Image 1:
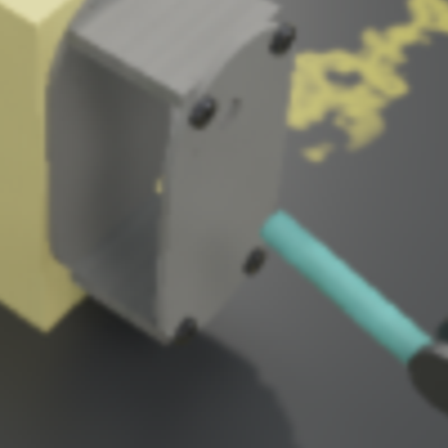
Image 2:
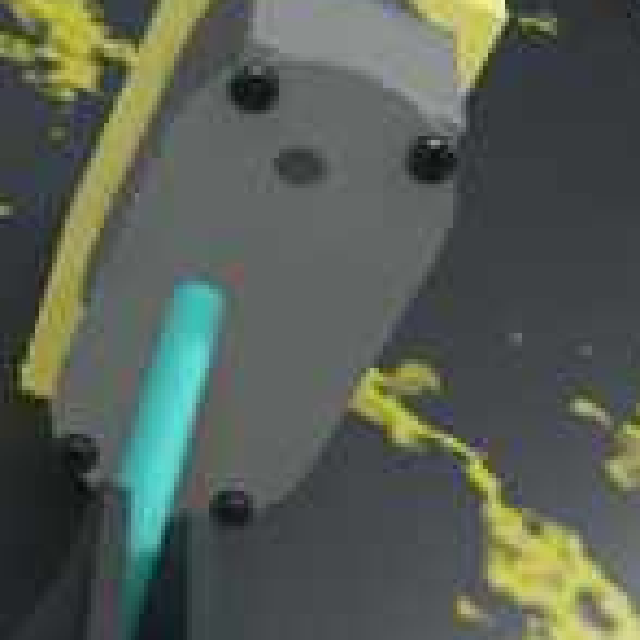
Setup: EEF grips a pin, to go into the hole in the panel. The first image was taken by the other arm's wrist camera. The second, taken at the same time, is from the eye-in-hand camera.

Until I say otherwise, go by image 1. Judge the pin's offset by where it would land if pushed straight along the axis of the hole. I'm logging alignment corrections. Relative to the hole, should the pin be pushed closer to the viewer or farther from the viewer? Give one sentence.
It should be pushed closer to the viewer.
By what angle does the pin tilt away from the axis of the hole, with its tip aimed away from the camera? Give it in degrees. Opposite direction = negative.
-10
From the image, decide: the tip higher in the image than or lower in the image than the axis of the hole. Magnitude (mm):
10.1 mm lower
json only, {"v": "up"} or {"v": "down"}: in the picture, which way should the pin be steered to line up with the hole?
{"v": "up"}
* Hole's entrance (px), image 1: [229, 114]
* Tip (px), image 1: [269, 222]
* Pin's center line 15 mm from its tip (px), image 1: [350, 293]
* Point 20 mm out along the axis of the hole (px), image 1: [348, 183]
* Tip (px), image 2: [199, 297]
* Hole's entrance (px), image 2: [298, 170]
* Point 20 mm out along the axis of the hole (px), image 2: [289, 291]
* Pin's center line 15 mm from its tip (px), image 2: [163, 424]
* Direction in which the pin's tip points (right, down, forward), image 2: [0.19, -0.63, 0.75]
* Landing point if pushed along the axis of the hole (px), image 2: [210, 228]
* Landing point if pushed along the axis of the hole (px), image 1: [202, 181]
